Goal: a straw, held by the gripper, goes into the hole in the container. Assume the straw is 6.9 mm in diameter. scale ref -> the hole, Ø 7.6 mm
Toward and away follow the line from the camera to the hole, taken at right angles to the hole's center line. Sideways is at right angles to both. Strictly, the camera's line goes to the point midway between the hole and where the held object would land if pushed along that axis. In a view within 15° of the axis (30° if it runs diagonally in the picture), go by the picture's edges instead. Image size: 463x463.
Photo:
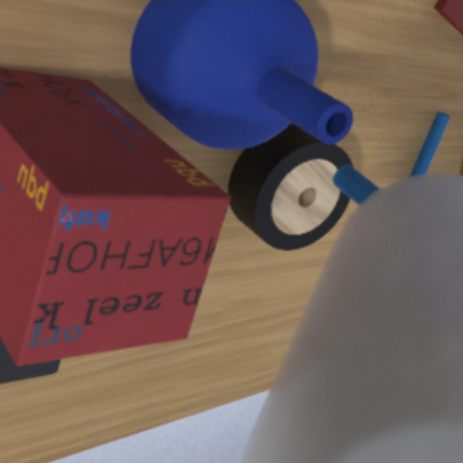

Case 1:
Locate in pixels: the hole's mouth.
(336, 124)
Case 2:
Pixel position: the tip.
(343, 175)
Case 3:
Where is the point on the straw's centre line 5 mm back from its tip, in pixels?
(354, 184)
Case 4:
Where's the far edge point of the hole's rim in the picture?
(344, 129)
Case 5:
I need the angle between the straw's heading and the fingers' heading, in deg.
48 deg
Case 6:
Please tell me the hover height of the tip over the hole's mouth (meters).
0.012 m
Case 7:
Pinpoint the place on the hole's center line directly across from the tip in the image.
(363, 140)
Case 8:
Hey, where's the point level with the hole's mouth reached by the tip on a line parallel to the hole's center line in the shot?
(317, 158)
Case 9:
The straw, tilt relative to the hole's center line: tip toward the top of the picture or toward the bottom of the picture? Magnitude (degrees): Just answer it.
Up, 4 deg
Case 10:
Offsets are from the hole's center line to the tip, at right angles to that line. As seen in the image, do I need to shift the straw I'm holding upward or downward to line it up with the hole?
upward
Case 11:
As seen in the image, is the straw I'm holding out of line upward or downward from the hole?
downward
